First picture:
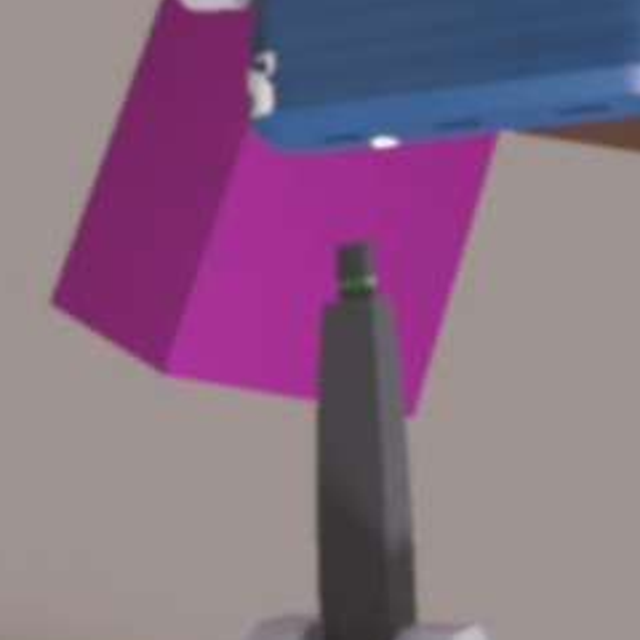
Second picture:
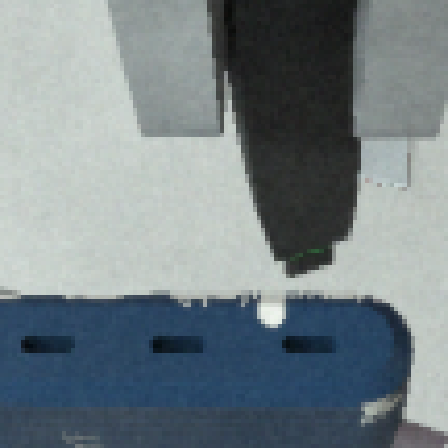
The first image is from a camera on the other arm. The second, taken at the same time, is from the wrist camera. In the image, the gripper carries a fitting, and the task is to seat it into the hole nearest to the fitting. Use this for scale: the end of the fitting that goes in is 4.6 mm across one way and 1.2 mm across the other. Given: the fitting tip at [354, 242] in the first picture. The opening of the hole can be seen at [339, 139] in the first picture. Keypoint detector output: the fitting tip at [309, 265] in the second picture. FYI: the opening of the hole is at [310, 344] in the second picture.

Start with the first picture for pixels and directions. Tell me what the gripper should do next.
Swing the fitting's back end 2 degrees left, pivoting on its leading end. Twist it 20 degrees clockwise, as seen from its back end. Shift the fitting 1.6 mm left and 3.4 mm toward the camera. Then slide it straight in.
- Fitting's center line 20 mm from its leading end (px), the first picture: [361, 457]
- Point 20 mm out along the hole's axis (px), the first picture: [336, 347]
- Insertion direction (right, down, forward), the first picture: [-0.02, -0.95, 0.32]
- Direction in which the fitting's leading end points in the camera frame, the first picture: [-0.06, -0.96, 0.28]
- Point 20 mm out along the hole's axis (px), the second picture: [308, 258]
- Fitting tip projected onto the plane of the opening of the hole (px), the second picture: [310, 306]
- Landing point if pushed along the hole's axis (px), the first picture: [354, 148]
